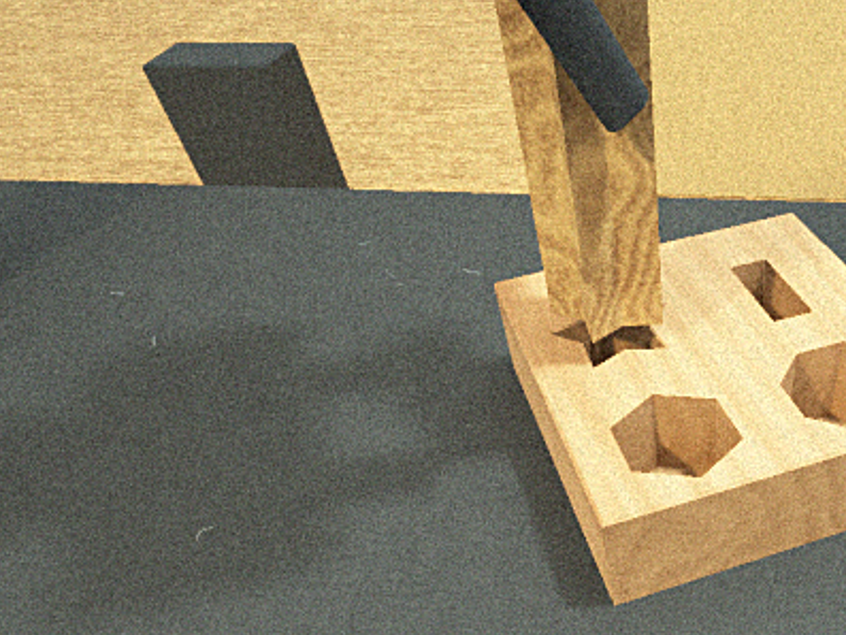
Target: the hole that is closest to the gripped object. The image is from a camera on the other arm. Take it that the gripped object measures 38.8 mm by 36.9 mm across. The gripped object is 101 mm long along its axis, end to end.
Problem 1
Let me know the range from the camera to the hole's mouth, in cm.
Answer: 26.7 cm
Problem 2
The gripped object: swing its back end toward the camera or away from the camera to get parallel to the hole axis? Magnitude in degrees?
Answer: 0 degrees
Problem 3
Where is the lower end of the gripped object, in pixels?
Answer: (612, 307)
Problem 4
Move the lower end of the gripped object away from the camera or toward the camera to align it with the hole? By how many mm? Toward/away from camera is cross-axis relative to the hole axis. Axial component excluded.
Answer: away, 0.7 mm
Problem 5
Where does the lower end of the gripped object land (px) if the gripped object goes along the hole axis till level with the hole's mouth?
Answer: (614, 329)
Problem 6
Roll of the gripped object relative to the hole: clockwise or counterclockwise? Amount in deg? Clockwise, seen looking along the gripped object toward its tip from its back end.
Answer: 0 degrees
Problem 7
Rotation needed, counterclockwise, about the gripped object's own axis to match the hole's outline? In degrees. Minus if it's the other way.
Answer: 0
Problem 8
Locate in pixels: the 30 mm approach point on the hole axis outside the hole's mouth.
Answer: (604, 241)
